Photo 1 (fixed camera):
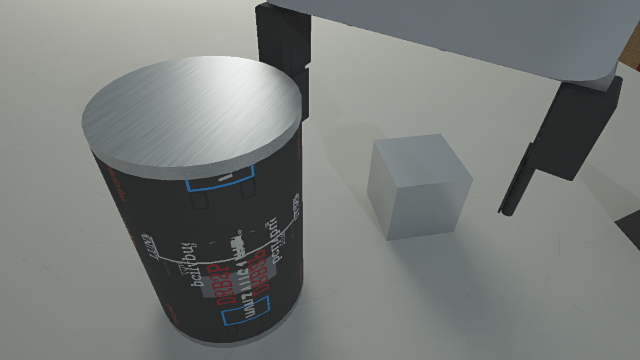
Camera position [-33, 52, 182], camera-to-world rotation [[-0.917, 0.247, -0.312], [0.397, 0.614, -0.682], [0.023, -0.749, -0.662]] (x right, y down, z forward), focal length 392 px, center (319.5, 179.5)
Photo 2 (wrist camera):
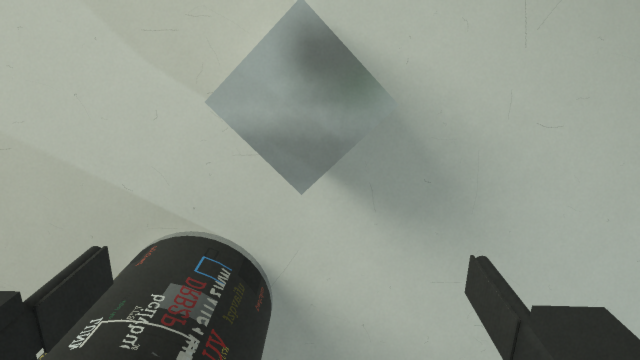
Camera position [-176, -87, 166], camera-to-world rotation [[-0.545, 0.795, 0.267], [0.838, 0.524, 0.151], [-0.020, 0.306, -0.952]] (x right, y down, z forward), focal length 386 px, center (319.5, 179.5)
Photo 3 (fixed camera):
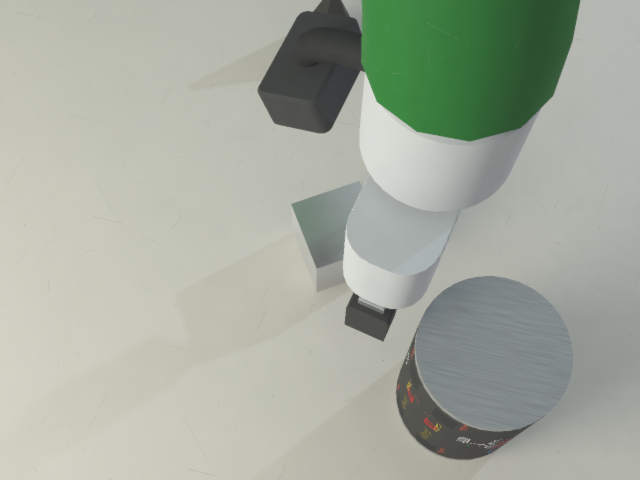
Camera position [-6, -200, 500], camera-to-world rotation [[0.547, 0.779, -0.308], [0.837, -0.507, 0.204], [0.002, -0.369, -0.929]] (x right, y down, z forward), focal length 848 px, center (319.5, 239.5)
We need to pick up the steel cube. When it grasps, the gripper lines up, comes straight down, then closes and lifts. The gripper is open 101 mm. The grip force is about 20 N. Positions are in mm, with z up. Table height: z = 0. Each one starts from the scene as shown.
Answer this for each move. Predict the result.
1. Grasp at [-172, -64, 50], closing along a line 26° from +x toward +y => The fingers miss it, and close on air.
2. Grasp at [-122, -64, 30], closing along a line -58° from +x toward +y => The fingers miss it, and close on air.
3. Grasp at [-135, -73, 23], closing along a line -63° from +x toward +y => It slips out as the fingers close.
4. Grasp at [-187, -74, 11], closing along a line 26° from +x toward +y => It slips out as the fingers close.
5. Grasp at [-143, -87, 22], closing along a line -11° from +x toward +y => A finger hits the can on the way in.
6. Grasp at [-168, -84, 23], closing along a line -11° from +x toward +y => It's held firmly, and lifts cleanly.
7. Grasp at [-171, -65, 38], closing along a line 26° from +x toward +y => It slips out as the fingers close.
